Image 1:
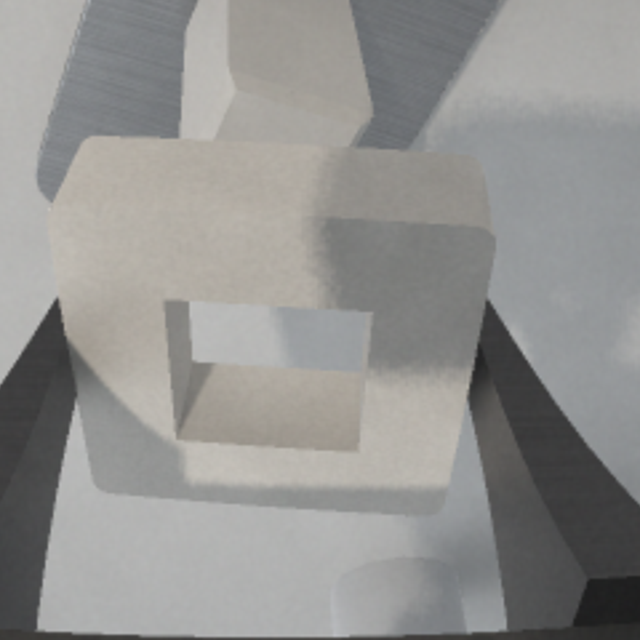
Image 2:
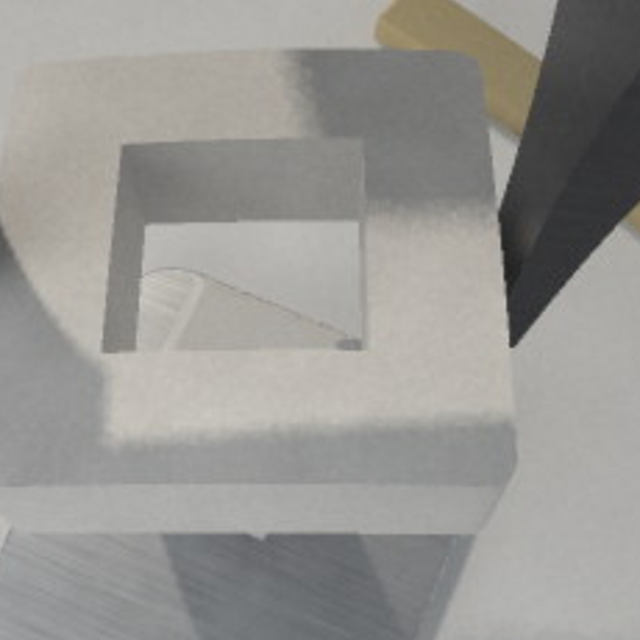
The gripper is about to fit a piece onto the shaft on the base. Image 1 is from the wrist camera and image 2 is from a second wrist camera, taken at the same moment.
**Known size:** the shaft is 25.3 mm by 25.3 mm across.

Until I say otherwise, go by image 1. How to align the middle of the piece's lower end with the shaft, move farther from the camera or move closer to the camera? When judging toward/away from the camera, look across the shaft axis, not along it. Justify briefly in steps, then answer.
Image 1: leading end at (277, 302), shaft at (273, 158)
Image 2: leading end at (248, 313), shaft at (243, 374)
Let g be the gap along the axis, d the offset away from image 1's camera, and s the offset to the right in image 1
s ≈ -1.0 mm
In image 1 it looks 20.7 mm out along the axis: 0.62 g + 0.78 d = 20.7
In image 2 it looks 7.1 mm out along the axis: 0.31 g - 0.93 d + 0.18 s = 7.1
Solving: g = 30.5 mm, d = 2.3 mm
Final answer: closer
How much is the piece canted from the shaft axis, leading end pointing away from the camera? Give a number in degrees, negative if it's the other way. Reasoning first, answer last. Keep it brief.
If it were straight, the piece would be seen about 47° from end-on
It's seen about 40° from end-on
Its back end leans 47 - 40 = 7° closer to the camera, so its leading end points farther from the camera
Final answer: 7
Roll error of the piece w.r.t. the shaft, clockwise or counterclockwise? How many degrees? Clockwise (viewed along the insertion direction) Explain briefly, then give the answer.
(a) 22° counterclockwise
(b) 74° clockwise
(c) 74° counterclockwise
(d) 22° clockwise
Across its leading end, its midline runs from (97, 291) to (460, 313)
Matched to the shaft, that would run from (103, 237) to (439, 362)
So it's rolled about 22° counterclockwise
Final answer: a
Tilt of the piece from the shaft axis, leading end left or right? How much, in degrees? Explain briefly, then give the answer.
Leading end at (277, 302)
10 mm back along its center line: (271, 348)
If it were straight, that would be at (280, 355)
The difference has a component of 8.8 px left
At about 7.3 px/mm, that's 8.8 / 7.3 = 1.2 mm
Its back end leans asin(1.2 / 10) = 7° that way, so its leading end points right
Final answer: 7° right
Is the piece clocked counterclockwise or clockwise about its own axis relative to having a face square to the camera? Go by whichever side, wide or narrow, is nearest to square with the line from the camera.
counterclockwise
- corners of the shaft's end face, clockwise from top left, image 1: (236, 89), (359, 127), (307, 219), (191, 187)
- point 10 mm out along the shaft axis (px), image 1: (276, 197)
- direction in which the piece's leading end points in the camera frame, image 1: [0.09, -0.64, 0.77]
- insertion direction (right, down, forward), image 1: [-0.04, -0.73, 0.68]
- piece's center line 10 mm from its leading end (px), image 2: (242, 269)
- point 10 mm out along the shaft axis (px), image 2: (246, 351)
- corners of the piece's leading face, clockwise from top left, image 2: (50, 146), (463, 137), (490, 536), (4, 534)
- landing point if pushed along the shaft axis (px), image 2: (236, 389)
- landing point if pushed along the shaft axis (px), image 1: (268, 169)
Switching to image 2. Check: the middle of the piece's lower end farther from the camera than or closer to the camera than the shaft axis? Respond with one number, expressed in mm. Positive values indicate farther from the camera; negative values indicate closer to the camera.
-2.4
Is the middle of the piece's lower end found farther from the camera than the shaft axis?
no
